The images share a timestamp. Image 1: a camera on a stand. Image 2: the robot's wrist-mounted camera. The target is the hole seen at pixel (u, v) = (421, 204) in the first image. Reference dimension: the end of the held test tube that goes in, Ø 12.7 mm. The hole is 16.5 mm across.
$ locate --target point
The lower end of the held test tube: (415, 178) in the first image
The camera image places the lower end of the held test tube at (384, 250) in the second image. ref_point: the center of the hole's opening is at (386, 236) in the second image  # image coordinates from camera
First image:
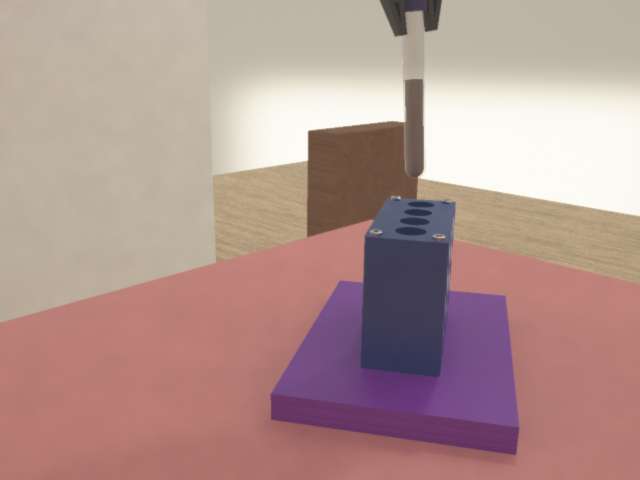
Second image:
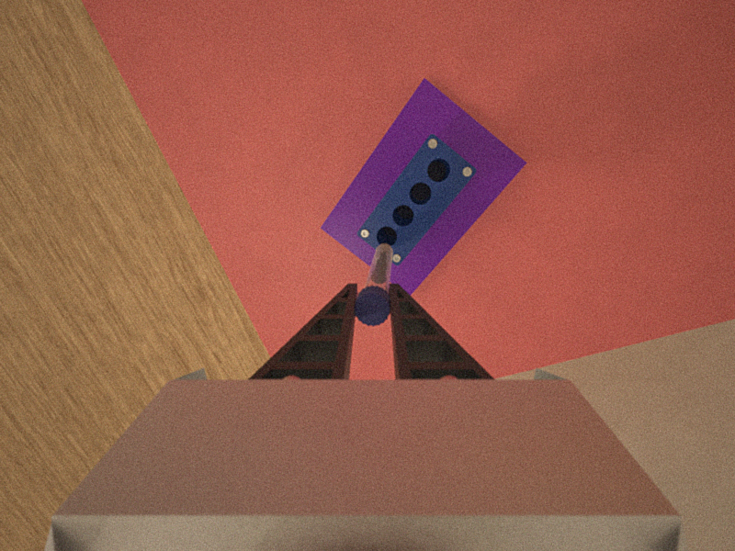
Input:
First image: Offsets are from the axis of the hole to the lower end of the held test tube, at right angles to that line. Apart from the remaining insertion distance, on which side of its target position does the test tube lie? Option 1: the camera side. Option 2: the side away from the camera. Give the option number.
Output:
2

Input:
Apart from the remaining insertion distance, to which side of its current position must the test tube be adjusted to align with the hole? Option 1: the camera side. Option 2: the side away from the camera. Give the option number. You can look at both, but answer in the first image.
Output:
1

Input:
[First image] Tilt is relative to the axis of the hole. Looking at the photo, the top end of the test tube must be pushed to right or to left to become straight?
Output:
right
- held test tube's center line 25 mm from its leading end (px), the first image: (414, 137)
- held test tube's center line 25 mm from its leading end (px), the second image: (382, 259)
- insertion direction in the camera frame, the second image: [0.15, -0.28, 0.95]
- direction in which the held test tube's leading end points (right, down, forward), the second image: [0.08, -0.31, 0.95]
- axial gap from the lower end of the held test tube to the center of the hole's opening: 15.0 mm
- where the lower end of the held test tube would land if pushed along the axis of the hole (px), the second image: (386, 246)
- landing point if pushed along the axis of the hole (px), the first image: (414, 201)

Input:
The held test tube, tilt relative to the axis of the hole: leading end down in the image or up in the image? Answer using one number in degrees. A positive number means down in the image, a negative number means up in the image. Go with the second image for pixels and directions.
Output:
-1
